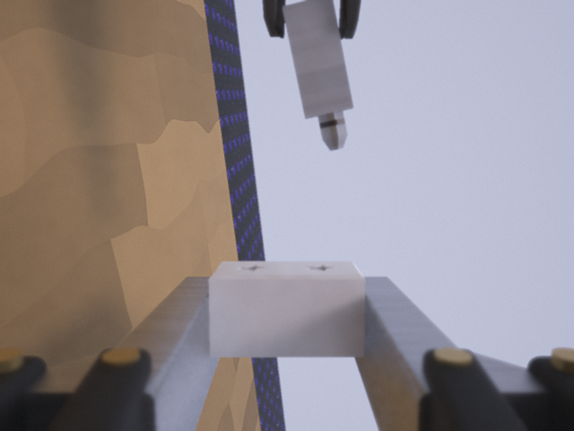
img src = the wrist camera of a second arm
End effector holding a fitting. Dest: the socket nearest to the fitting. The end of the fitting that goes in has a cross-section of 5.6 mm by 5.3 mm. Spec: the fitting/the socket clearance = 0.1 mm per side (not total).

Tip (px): (336, 149)
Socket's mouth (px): (318, 267)
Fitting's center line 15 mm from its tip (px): (321, 77)
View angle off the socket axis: 79°
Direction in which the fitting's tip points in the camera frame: [0.21, 0.97, 0.15]
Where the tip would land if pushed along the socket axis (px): (334, 269)
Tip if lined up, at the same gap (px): (319, 150)
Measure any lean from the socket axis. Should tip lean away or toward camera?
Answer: toward
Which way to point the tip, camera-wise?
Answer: Toward the camera.
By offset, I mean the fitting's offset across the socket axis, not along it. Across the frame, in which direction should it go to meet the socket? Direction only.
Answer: left
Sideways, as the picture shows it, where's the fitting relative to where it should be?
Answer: Too far right
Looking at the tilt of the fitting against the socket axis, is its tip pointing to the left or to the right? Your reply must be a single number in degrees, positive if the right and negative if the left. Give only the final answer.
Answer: 12
